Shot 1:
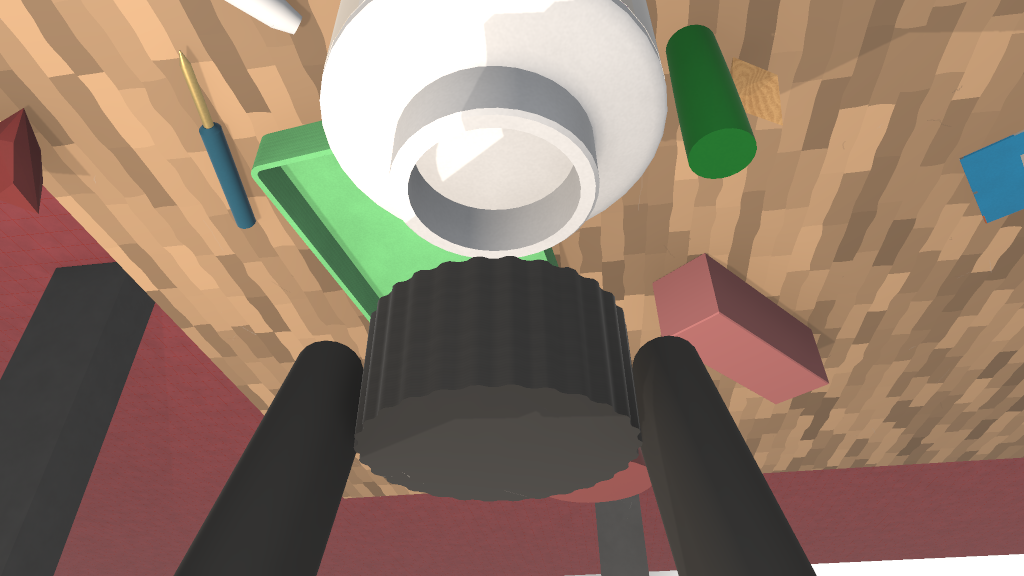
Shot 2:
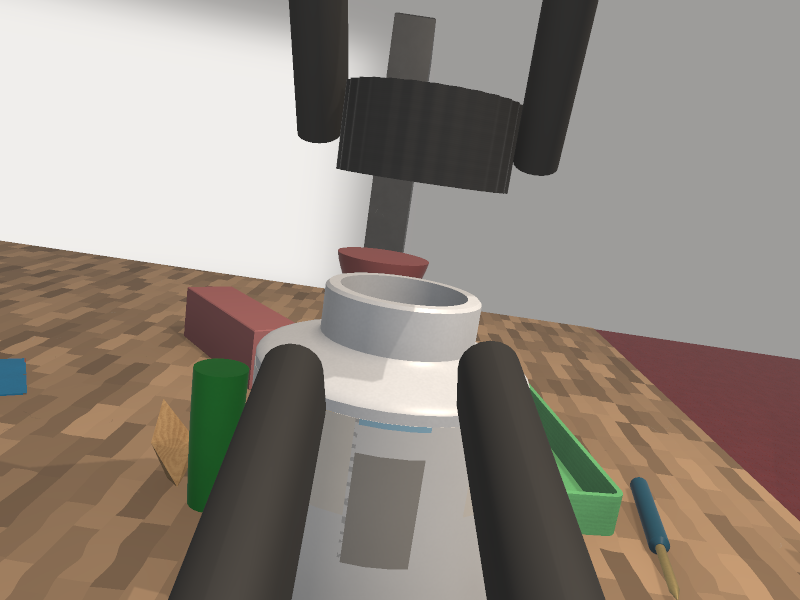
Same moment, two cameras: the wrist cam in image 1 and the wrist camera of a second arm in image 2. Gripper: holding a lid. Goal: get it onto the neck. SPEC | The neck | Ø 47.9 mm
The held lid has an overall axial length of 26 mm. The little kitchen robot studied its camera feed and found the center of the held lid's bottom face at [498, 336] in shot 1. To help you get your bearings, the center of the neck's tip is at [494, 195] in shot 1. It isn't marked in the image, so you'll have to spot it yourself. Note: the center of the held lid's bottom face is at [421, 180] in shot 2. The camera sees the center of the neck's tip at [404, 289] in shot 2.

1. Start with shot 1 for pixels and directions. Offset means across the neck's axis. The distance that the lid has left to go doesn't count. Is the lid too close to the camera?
No.
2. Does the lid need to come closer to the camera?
Yes.
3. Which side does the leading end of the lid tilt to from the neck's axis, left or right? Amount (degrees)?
0°
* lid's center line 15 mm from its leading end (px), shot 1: [498, 401]
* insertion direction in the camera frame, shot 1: [-0.01, -0.80, 0.60]
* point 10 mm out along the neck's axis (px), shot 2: [409, 257]
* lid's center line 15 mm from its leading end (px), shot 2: [429, 130]
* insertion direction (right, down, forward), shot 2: [-0.14, 0.97, 0.21]
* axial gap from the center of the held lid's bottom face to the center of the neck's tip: 32.8 mm
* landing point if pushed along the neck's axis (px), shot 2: [406, 284]
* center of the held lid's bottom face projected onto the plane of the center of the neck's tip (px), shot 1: [498, 219]
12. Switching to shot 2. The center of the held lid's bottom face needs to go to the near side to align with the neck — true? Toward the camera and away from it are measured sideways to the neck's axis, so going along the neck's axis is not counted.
yes
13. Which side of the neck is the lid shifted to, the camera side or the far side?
The far side, 8.1 mm.
